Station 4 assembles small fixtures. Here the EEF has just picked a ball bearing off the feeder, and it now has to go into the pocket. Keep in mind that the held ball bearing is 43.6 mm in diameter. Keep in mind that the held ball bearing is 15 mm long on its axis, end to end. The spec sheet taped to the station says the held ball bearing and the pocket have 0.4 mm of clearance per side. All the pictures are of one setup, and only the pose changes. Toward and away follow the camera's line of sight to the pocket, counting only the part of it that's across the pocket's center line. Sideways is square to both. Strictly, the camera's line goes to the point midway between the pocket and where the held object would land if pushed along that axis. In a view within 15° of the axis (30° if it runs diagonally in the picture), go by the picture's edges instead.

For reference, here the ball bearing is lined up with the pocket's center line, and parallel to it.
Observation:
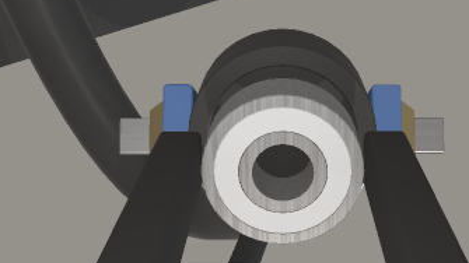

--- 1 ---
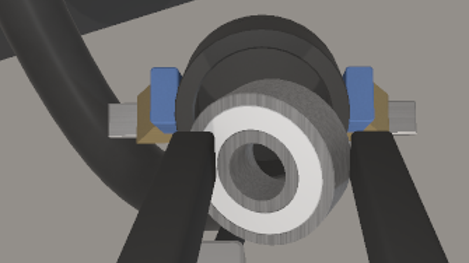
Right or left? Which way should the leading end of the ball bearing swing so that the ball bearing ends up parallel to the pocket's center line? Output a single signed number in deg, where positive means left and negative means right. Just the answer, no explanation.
24

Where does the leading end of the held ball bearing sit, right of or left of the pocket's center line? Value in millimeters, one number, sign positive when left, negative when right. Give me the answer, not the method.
-4.7

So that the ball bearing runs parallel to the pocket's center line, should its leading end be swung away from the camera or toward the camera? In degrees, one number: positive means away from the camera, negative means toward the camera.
-1

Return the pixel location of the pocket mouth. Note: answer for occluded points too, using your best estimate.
(262, 116)

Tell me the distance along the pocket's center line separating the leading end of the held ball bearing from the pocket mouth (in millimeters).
28.4 mm

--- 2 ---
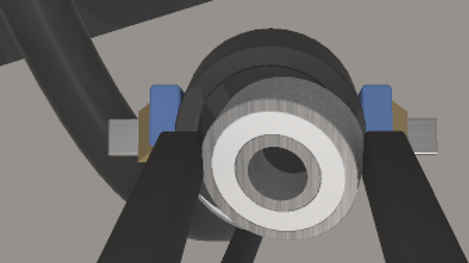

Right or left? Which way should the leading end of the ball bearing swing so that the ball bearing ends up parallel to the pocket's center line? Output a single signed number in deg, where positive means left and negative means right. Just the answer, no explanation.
13

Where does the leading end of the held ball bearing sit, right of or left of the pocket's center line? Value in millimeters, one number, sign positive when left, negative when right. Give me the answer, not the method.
-5.5

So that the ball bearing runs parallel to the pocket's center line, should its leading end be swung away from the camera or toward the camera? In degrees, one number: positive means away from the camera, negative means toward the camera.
6

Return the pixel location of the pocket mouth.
(270, 139)

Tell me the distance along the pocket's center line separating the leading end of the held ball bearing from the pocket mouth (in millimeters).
7.6 mm

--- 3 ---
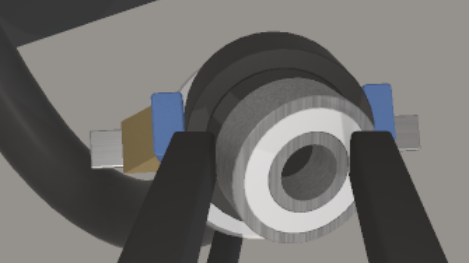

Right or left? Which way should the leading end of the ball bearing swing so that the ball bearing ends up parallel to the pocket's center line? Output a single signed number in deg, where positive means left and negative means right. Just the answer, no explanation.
-13

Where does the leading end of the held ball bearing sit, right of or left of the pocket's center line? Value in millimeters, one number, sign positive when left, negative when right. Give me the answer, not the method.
-0.3

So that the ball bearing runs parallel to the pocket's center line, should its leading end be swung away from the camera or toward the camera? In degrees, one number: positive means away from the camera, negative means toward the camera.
8

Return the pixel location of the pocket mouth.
(282, 142)

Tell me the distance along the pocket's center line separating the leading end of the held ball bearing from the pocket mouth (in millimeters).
7.5 mm

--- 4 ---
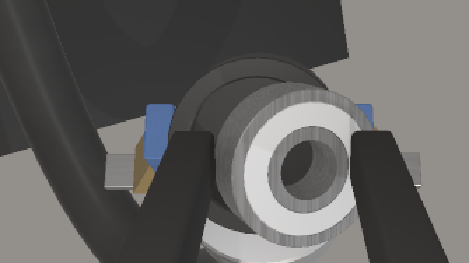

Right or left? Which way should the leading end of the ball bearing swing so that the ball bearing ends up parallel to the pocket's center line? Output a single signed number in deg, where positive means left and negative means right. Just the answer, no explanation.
-23

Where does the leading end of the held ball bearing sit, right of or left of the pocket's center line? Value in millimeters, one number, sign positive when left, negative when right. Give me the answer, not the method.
-8.8

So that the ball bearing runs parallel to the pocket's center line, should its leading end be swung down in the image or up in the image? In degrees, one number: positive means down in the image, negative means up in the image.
1

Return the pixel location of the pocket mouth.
(258, 148)

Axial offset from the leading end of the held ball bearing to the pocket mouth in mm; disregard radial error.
Unclear from nearly end-on: probably 10 to 31 mm. A look from the side would settle it.

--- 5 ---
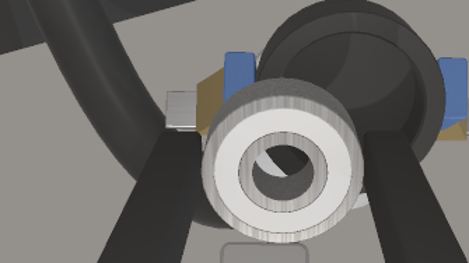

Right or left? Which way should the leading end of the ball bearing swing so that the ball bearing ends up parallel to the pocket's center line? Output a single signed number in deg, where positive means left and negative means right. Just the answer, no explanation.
-1

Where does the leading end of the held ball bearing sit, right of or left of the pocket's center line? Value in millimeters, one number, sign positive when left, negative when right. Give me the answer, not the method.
21.2

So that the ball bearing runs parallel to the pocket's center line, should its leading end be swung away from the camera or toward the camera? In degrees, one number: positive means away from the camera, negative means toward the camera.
1

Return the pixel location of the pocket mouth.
(349, 108)

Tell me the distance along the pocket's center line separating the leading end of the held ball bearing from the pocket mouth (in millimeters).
8.9 mm
